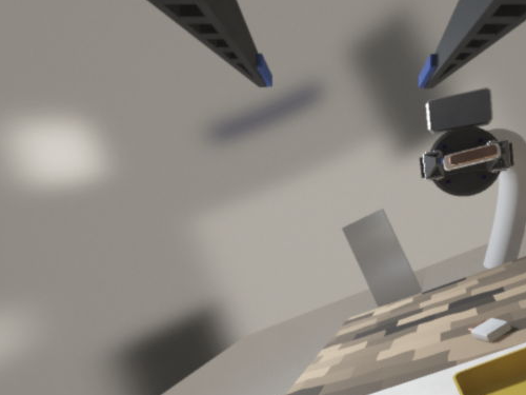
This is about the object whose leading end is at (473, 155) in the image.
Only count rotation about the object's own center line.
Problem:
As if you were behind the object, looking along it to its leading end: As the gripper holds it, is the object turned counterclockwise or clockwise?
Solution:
Clockwise
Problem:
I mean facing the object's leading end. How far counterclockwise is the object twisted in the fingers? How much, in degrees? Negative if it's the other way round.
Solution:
+6
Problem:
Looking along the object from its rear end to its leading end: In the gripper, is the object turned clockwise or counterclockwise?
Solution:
Clockwise
